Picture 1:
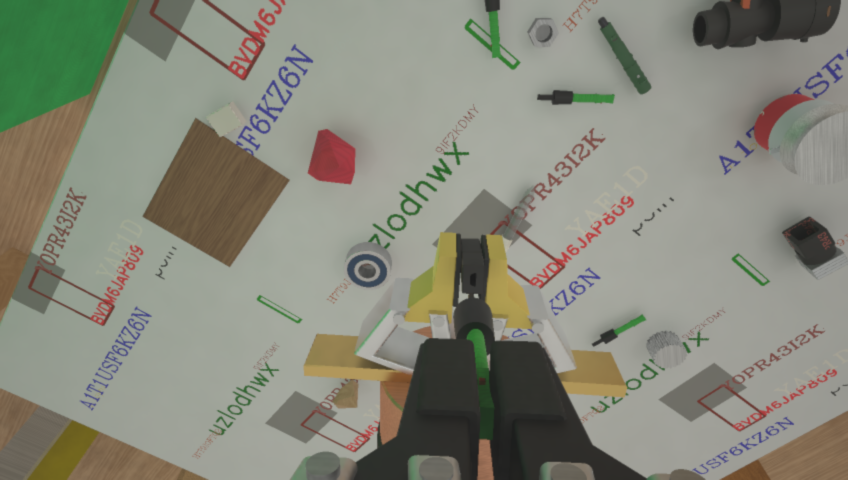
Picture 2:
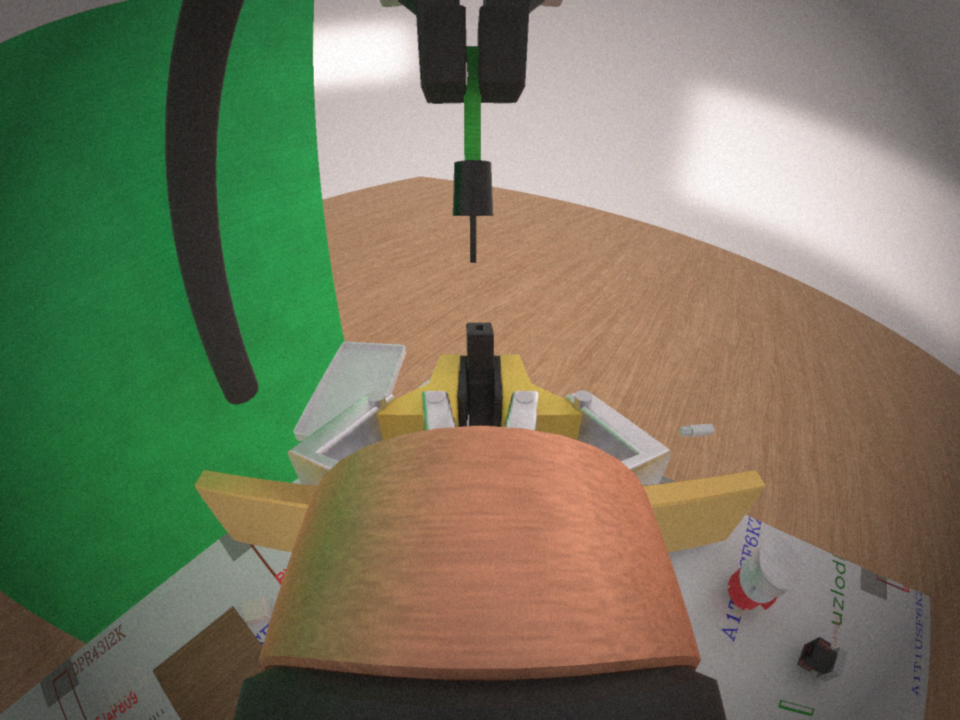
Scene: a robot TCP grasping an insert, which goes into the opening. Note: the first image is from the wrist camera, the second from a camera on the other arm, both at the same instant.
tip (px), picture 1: [470, 299]
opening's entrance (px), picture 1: [473, 279]
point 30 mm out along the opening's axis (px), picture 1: [477, 317]
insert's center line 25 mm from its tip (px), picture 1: [474, 336]
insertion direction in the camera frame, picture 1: [0.07, -0.29, 0.95]
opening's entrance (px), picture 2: [479, 327]
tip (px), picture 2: [473, 262]
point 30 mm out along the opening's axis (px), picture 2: [478, 221]
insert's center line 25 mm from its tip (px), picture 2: [472, 171]
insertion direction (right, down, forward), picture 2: [0.01, 0.92, 0.39]
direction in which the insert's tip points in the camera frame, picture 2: [0.00, 0.93, 0.38]
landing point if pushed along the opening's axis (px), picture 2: [474, 326]
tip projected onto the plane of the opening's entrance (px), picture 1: [468, 277]
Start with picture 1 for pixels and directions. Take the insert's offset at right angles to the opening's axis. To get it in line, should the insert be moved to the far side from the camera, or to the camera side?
To the far side from the camera, 0.9 mm.
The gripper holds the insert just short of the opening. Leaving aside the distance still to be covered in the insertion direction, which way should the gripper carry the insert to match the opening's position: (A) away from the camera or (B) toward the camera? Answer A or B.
A
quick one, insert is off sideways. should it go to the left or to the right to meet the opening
to the right
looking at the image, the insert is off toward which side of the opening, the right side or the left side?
the left side
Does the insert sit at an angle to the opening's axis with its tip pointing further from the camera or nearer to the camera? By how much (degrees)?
1° further
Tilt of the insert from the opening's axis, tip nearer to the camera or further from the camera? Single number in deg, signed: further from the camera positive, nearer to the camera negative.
1
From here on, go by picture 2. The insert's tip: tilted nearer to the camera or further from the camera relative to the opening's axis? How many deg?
1° nearer
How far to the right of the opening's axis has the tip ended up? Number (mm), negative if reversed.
-1.6
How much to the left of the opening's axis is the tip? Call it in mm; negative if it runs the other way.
1.6
